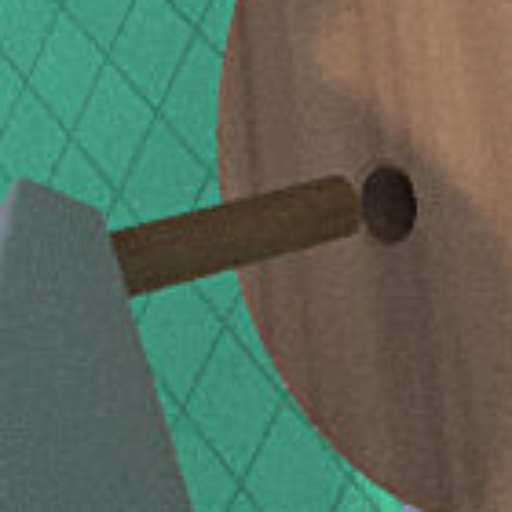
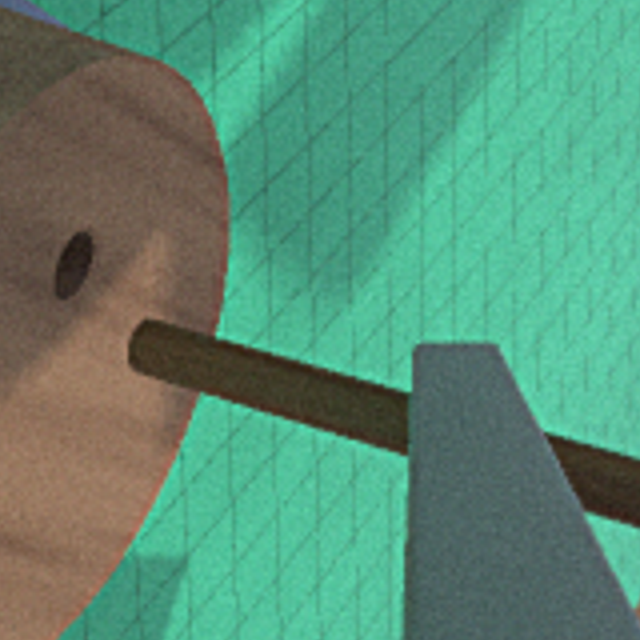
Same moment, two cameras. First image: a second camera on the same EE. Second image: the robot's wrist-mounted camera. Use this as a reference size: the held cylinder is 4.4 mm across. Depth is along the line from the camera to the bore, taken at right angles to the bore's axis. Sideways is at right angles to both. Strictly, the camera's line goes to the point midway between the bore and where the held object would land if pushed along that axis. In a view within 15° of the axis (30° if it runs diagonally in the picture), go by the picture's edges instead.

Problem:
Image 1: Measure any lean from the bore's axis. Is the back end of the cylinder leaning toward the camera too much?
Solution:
No

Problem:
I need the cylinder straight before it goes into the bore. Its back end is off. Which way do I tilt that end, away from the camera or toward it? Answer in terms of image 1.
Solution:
Toward the camera.
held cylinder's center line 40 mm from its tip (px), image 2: [582, 476]
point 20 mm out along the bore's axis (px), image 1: [193, 201]
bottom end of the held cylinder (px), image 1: [339, 206]
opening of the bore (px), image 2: [77, 267]
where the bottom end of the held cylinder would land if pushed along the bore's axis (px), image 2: [57, 308]

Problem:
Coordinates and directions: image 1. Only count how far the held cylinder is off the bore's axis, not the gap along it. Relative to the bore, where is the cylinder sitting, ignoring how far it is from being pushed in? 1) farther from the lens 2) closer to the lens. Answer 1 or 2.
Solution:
2

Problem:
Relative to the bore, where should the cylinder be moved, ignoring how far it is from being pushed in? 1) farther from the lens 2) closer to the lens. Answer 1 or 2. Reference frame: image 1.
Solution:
1
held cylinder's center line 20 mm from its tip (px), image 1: [125, 263]
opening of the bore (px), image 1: [383, 204]
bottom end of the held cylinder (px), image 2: [145, 345]
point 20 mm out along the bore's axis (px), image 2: [281, 350]

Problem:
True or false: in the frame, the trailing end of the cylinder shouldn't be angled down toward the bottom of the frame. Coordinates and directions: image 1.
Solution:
True

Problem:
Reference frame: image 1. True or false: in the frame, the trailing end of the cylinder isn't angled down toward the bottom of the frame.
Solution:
False
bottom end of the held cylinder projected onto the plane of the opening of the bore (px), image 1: [420, 207]
